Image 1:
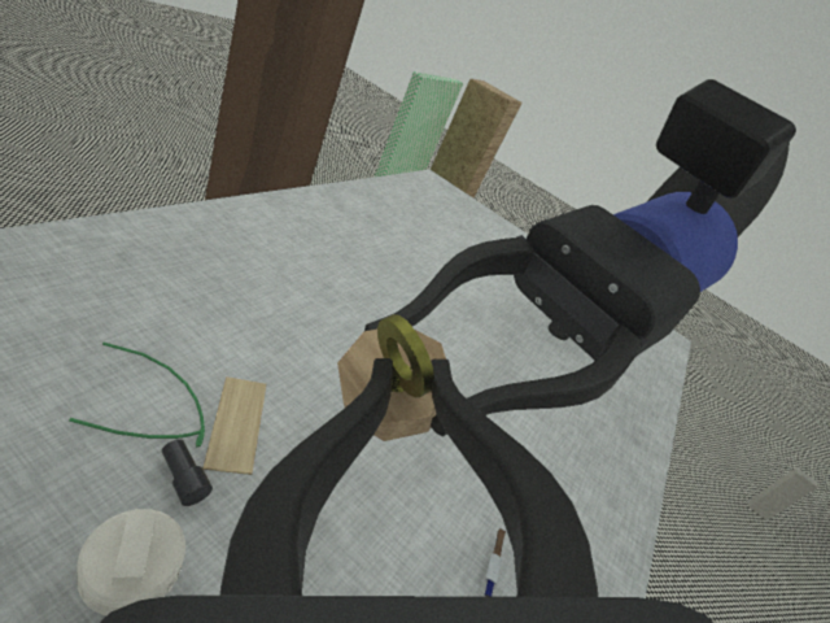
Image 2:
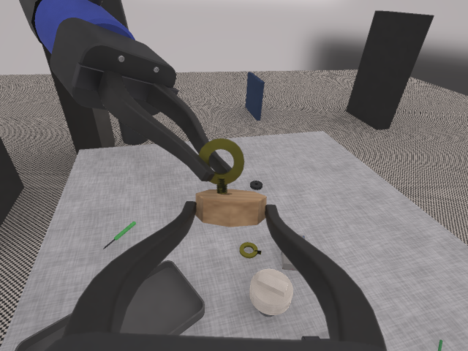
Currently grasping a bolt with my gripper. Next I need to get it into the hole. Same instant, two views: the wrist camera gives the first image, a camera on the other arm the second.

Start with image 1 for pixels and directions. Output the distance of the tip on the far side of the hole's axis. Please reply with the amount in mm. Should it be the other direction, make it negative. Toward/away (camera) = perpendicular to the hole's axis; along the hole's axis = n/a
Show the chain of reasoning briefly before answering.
Image 1: tip at (398, 384), hole at (395, 381)
Image 2: tip at (222, 192), hole at (225, 193)
Let g be the gap along the axis, d the offset away from image 1's camera, and s the offset to the right in image 1
s ≈ 1.5 mm
In image 1 it looks -1.4 mm out along the axis: 0.48 g + 0.88 d - 0.01 s = -1.4
In image 2 it looks 0.5 mm out along the axis: 0.98 g - 0.1 d - 0.15 s = 0.5
Solving: g = 0.5 mm, d = -1.9 mm
Final answer: -1.9
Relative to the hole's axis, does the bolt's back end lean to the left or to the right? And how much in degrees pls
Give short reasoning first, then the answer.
Tip at (398, 384)
30 mm back along its center line: (406, 345)
If it were straight, that would be at (397, 345)
The difference has a component of 9.1 px to the right
At about 2.76 px/mm, that's 9.1 / 2.76 = 3.3 mm
Its back end leans asin(3.3 / 30) = 6° that way, so its tip points to the left
Final answer: right, 6°
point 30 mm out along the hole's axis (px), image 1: (393, 341)
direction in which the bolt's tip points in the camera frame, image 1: [-0.12, 0.60, 0.79]
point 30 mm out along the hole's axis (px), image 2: (227, 151)
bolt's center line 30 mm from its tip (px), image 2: (220, 150)
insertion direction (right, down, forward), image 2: [-0.04, 0.99, 0.11]
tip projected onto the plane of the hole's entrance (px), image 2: (222, 193)
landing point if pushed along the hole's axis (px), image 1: (398, 385)
